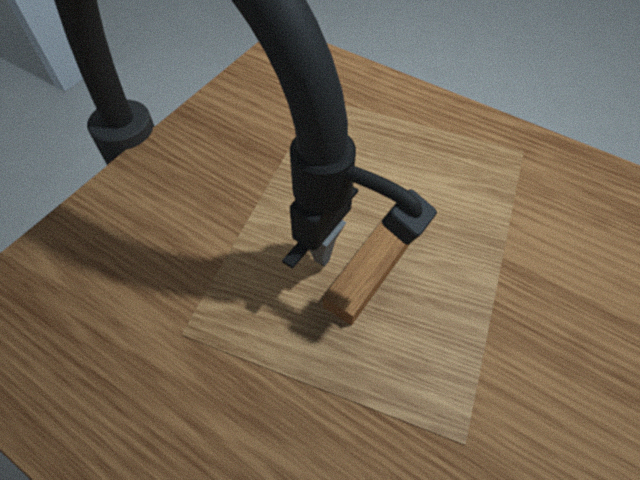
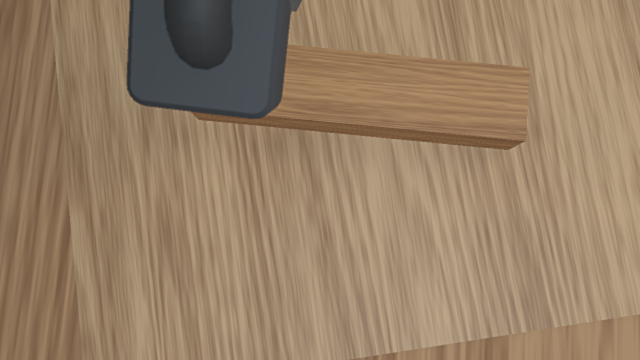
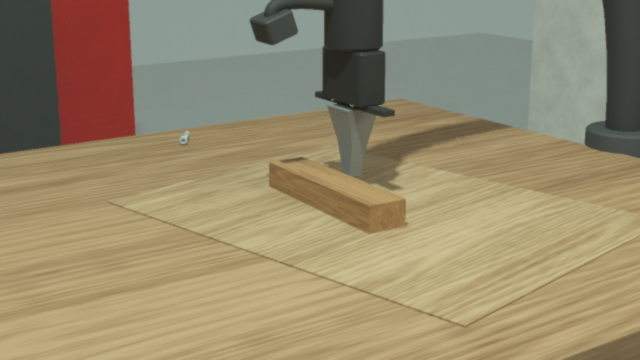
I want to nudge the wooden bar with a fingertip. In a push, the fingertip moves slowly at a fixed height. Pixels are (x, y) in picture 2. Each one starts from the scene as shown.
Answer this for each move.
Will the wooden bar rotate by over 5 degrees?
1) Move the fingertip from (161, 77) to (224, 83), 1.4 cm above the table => No.
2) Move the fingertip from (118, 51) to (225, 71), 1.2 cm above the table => No.
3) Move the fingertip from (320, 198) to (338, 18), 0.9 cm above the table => Yes.
